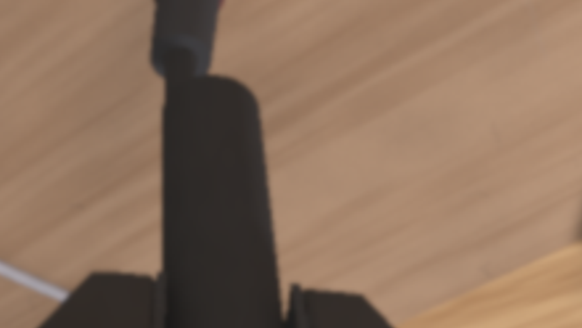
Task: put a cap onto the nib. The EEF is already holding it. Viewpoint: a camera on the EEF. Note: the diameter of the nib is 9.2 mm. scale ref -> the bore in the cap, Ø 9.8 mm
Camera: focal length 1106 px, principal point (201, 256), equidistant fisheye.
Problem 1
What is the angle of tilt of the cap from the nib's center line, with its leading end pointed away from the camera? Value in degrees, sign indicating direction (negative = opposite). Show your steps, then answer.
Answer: If it were straight, the cap would be seen about 41° from end-on
It's seen about 37° from end-on
Its back end leans 41 - 37 = 4° toward the camera, so its leading end points away from the camera
Final answer: 4

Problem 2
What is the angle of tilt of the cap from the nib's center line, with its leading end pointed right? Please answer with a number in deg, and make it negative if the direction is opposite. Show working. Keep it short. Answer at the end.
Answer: Leading end at (210, 113)
30 mm back along its center line: (221, 286)
If it were straight, that would be at (195, 300)
The difference has a component of 24.0 px right
At about 9.53 px/mm, that's 24.0 / 9.53 = 2.5 mm
Its back end leans asin(2.5 / 30) = 5° that way, so its leading end points left
Final answer: -5
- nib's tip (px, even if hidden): (174, 107)
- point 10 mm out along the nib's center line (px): (168, 162)
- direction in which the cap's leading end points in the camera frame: [-0.03, -0.69, 0.72]

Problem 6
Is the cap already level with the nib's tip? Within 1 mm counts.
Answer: yes
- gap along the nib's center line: 0.9 mm
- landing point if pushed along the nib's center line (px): (210, 109)
